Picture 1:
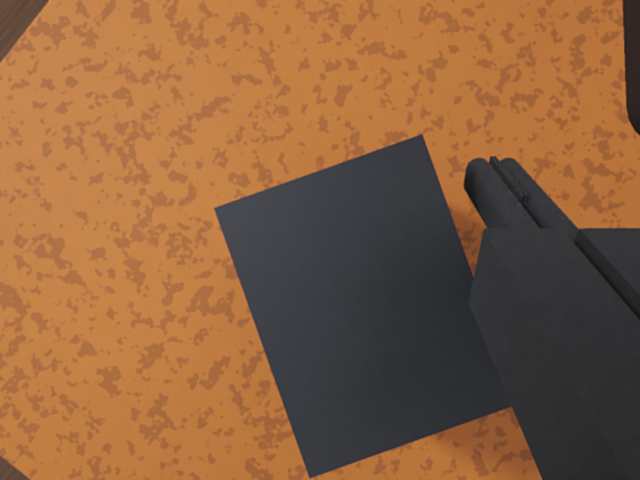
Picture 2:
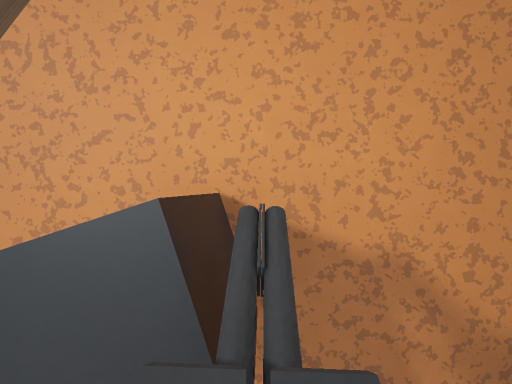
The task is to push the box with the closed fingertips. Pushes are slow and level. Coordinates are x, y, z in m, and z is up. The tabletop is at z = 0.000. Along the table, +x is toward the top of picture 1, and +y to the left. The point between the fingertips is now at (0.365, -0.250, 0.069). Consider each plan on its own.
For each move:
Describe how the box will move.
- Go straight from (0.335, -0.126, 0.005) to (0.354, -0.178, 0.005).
It slides, and turns clockwise by about 15° (seen from above).
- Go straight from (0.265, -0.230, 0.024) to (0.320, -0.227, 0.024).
It slides, and turns counterclockwise by about 20° (seen from above).
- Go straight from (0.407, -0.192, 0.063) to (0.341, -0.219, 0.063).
It slides, and turns clockwise by about 25° (seen from above).
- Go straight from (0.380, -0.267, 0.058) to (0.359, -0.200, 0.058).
It slides, and turns counterclockwise by about 30° (seen from above).
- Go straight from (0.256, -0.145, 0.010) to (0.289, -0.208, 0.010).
It slides, and turns counterclockwise by about 25° (seen from above).
